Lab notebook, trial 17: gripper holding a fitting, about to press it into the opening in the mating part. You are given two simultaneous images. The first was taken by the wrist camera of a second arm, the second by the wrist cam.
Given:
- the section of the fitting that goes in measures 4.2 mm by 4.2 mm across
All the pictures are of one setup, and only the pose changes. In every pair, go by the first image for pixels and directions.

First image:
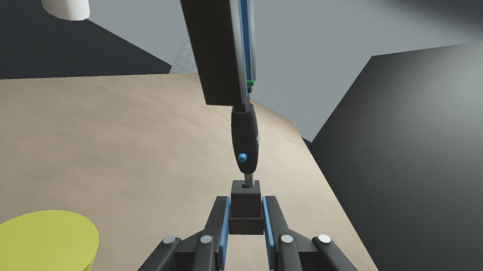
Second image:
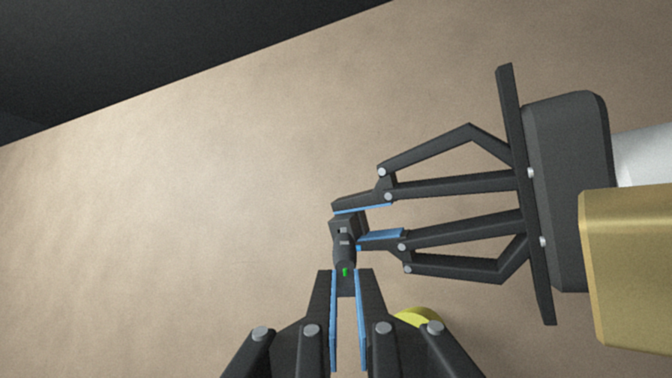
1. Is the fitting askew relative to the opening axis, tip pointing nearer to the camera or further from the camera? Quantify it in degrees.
further, 24 degrees
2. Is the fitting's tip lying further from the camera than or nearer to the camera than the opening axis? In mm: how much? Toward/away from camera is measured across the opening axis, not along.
nearer, 3.9 mm
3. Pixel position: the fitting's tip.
(249, 184)
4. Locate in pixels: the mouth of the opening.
(246, 186)

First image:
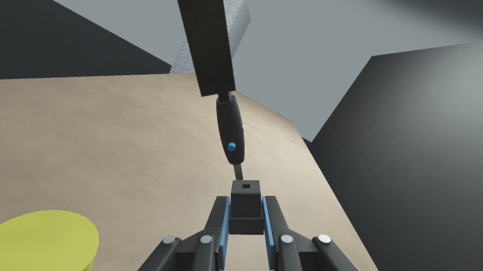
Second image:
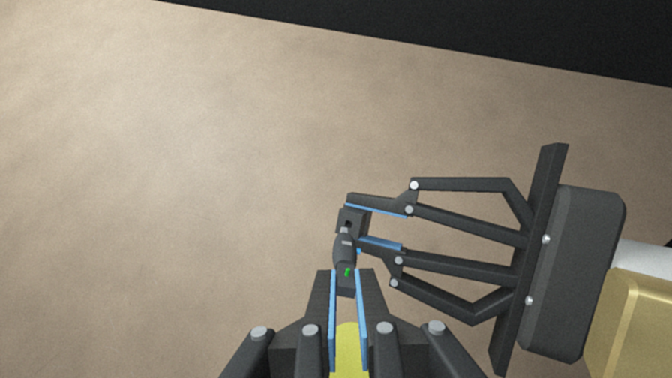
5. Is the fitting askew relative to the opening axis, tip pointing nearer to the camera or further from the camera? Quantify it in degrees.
further, 19 degrees
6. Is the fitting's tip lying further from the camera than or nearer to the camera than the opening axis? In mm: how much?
further, 1.2 mm
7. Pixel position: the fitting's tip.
(239, 177)
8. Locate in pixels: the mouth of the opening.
(246, 186)
